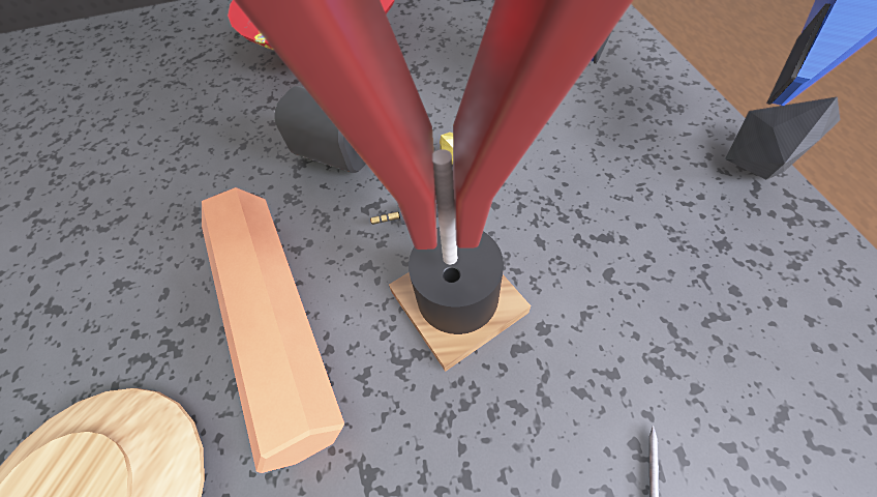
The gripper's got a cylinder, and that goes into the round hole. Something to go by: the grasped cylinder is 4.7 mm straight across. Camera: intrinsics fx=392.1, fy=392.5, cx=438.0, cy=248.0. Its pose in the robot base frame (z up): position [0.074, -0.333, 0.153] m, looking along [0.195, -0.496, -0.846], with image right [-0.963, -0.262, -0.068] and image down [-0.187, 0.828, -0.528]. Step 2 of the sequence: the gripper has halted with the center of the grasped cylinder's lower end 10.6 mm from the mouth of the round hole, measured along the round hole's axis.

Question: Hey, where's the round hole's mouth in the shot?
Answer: (451, 274)
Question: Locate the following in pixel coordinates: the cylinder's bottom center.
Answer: (450, 258)
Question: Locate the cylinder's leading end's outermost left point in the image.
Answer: (443, 258)
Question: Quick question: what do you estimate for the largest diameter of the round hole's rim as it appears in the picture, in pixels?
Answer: 17 px
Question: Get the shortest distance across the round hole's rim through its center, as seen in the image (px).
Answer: 15 px
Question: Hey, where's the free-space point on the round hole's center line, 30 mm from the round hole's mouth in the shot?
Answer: (447, 224)
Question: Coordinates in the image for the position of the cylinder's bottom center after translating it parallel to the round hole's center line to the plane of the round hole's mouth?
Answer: (451, 273)
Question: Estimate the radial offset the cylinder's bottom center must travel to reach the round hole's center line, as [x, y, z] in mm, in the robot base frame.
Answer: [-0.1, 0.3, 0.0]
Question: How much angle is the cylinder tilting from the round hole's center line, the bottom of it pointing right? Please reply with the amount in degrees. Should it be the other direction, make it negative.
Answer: 0
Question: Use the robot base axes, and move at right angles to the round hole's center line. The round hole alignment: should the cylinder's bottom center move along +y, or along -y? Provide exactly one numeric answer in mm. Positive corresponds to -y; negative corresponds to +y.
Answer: -0.3
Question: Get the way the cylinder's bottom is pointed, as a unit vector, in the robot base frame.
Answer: [0.00, 0.00, -1.00]
